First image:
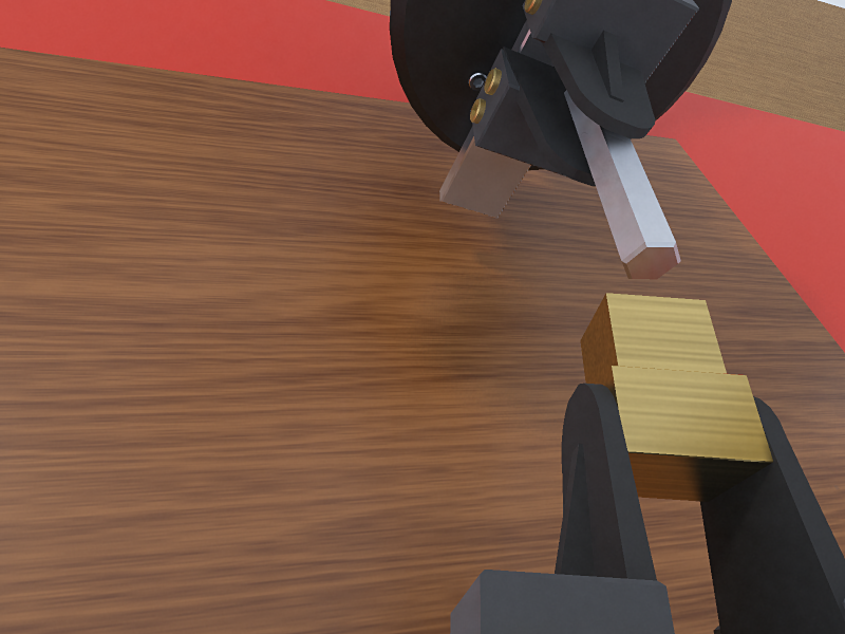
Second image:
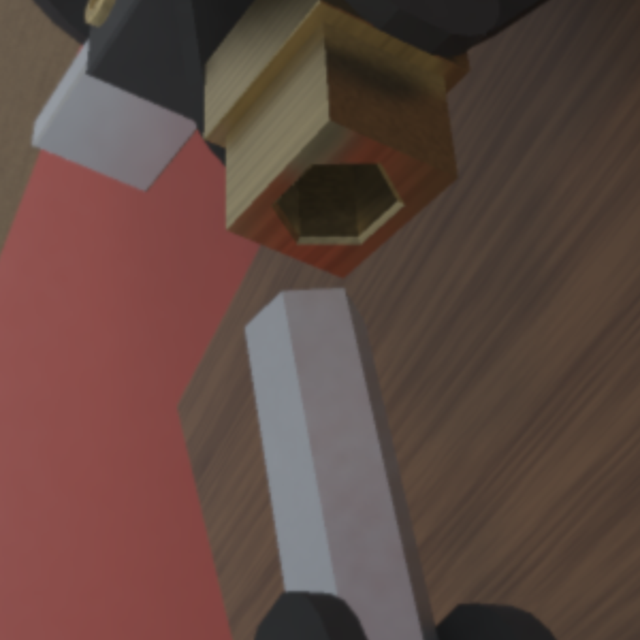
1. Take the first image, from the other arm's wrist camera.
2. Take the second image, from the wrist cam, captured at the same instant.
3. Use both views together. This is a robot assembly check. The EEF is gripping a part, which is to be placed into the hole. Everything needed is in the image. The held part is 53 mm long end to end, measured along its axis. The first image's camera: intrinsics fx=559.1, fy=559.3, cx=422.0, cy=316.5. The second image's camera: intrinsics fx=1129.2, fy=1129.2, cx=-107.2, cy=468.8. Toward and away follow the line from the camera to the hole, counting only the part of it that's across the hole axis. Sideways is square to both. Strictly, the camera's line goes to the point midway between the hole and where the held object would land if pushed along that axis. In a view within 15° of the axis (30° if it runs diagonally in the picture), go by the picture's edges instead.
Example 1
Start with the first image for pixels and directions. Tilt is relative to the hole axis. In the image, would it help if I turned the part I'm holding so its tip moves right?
No

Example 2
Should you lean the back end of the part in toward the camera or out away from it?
toward

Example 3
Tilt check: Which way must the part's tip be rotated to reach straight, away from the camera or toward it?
The tip must be rotated 3° away from the camera.

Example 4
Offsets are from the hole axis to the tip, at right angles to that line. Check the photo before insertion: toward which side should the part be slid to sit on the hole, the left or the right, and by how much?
The left, 4 mm

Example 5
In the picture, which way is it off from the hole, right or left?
right
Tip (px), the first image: (652, 263)
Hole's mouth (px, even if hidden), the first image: (639, 321)
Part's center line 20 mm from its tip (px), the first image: (621, 185)
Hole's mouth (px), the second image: (336, 205)
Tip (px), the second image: (303, 319)
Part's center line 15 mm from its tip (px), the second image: (332, 467)
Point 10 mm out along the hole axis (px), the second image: (342, 292)
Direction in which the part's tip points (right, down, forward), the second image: [0.06, -0.83, 0.55]
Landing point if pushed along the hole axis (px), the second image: (299, 226)
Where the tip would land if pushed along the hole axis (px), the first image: (665, 319)

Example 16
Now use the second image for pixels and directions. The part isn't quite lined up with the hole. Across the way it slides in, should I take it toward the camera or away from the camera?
toward

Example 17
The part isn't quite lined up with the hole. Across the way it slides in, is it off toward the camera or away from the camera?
away
